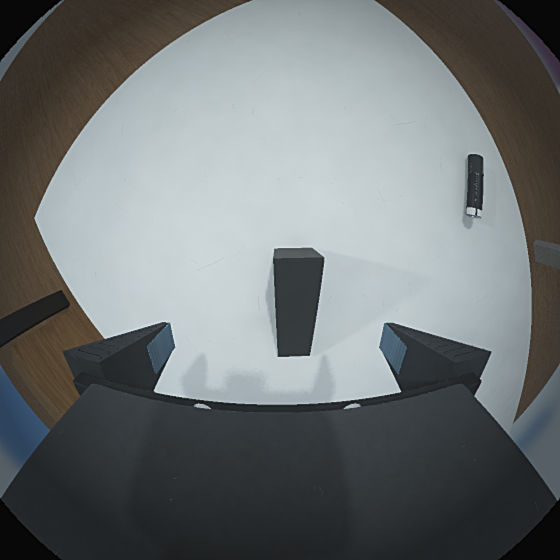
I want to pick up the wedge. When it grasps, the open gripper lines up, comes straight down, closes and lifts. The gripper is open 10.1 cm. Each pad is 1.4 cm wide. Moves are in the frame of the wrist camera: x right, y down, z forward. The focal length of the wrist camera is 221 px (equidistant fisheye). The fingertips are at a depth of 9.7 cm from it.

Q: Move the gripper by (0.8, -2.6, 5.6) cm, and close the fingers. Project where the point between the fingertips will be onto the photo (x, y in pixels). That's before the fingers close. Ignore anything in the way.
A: (289, 280)

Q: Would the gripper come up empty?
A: No
